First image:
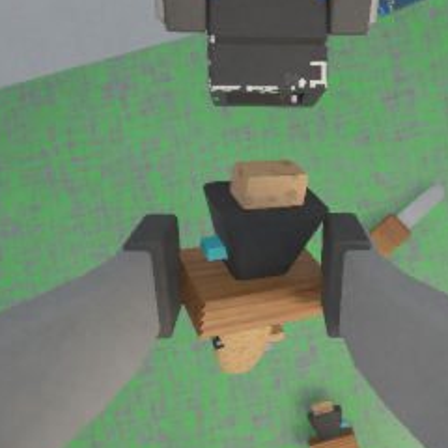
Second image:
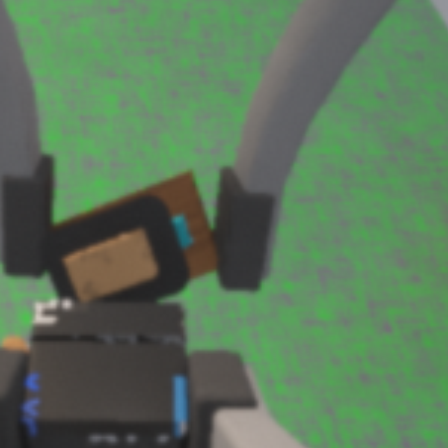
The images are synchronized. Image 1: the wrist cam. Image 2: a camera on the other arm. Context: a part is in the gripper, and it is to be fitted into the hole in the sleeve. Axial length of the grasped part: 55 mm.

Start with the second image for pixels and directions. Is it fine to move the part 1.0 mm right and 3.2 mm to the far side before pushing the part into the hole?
No. Tilt the part's tail end 9° left and 27° to the near side, pivoting on its tip. Twist it 23° counterclockwise, as seen from its tail end. Then make that move, and guide it straight in.
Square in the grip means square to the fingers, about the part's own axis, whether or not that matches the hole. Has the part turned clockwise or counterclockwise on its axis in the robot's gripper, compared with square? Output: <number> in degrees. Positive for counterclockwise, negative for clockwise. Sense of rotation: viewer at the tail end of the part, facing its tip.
-25
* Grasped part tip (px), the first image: (271, 168)
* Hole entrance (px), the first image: (266, 98)
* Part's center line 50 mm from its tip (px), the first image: (240, 354)
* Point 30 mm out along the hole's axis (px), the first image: (266, 254)
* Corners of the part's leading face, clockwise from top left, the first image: (235, 161), (291, 159), (307, 174), (249, 177)
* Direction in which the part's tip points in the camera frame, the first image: [0.16, -0.81, -0.57]
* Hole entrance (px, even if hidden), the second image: (111, 342)
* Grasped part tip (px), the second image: (108, 269)
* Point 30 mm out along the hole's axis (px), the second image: (116, 226)
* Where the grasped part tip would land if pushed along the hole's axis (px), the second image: (105, 325)
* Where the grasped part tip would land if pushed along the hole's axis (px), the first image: (271, 95)
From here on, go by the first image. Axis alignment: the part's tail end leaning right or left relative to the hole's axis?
Left
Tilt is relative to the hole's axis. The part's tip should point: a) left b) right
a
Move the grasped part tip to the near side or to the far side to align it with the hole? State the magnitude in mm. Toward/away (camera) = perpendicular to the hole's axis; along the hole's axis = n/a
Far side, 3.2 mm
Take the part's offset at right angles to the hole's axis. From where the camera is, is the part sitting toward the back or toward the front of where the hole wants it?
front
